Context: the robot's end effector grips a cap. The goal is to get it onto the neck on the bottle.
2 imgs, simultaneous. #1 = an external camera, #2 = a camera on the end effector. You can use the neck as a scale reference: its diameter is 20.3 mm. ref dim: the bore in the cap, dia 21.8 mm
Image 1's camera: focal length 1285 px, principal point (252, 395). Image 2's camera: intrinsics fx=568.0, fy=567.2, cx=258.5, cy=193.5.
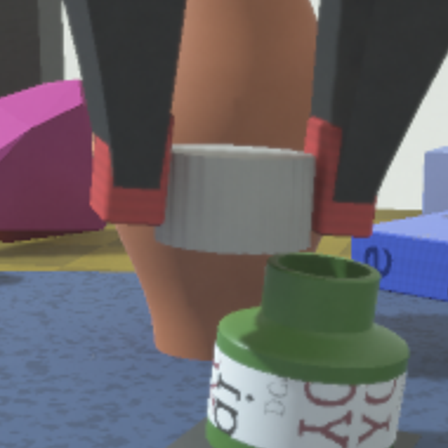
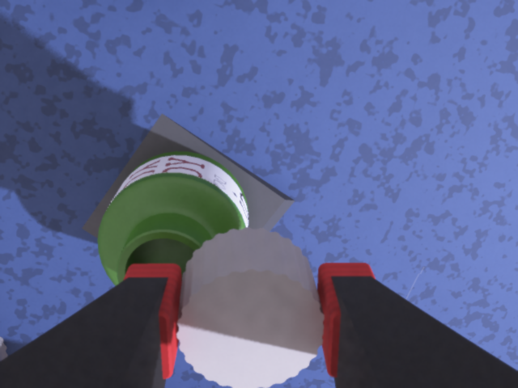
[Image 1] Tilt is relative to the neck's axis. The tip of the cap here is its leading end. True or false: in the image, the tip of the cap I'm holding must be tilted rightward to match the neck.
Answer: False
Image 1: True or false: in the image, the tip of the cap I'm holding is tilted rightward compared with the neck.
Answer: True
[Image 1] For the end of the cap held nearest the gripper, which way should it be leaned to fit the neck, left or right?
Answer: right
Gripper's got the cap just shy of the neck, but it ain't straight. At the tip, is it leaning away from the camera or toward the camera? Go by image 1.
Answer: Toward
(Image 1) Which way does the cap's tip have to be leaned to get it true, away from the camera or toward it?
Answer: Away
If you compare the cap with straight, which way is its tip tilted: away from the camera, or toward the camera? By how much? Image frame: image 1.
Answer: Toward the camera, 3 degrees
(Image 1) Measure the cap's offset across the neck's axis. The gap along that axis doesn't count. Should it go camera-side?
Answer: No.
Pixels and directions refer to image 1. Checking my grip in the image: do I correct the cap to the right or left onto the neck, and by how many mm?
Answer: Right, 16.3 mm
